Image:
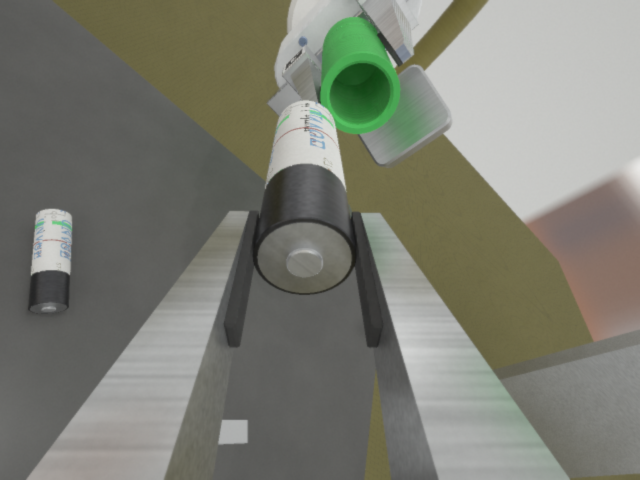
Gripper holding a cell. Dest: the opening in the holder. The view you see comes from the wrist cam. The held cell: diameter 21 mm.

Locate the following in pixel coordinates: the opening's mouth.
(359, 96)

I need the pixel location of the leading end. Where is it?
(306, 130)

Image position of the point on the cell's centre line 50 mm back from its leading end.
(305, 206)

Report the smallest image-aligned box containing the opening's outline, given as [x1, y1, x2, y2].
[329, 63, 390, 125]

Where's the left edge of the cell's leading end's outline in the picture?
(277, 132)

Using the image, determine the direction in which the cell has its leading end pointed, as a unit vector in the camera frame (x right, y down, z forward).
[-0.01, -0.62, 0.78]

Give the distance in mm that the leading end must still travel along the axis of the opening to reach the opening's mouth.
8.4 mm

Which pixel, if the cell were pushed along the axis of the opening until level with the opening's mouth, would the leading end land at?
(307, 120)

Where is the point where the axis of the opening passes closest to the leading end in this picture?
(361, 105)

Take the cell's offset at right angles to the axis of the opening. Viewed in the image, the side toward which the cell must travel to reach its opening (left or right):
Right

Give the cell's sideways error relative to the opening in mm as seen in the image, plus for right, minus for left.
-19.6 mm

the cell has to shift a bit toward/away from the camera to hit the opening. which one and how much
toward, 7.8 mm

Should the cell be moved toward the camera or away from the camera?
toward the camera

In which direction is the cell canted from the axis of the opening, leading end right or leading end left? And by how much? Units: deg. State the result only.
Left, 3°

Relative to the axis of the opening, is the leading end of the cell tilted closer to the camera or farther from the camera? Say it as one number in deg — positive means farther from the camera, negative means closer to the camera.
4

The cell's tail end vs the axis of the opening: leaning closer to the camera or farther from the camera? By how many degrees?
Closer, 4°
